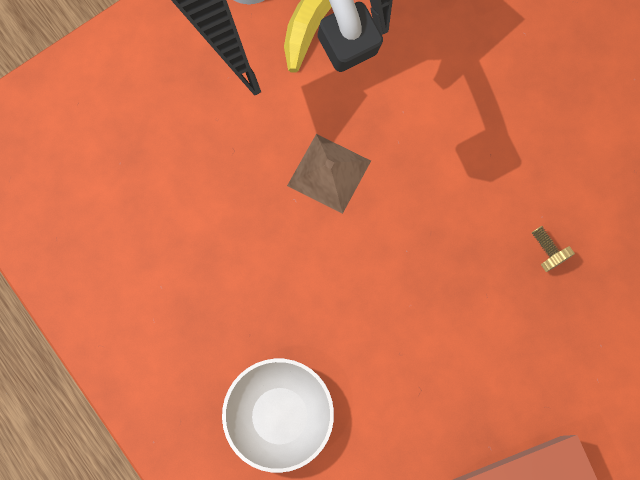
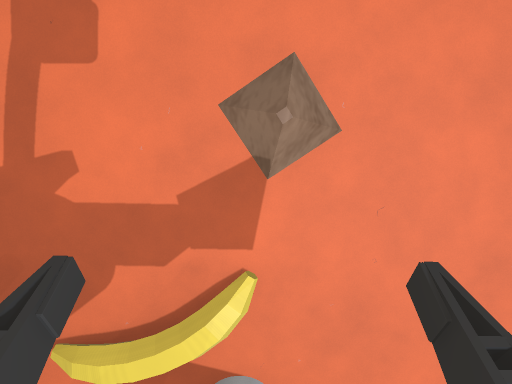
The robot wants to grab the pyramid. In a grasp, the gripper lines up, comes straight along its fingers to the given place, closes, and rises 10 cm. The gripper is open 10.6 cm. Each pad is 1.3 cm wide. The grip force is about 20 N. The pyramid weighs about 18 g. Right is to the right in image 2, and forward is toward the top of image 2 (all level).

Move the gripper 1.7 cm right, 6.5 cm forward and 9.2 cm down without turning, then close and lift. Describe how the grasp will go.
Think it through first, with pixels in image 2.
Open fingertips: (184, 93) and (371, 98)
Their height above the table: 1.8 cm
Way in: clear.
The fingers overlap it by 1.1 cm from their tips.
They meet a corner or a slope.
That's too steep for friction to hold.
Answer: It slips out of the fingers as they lift.
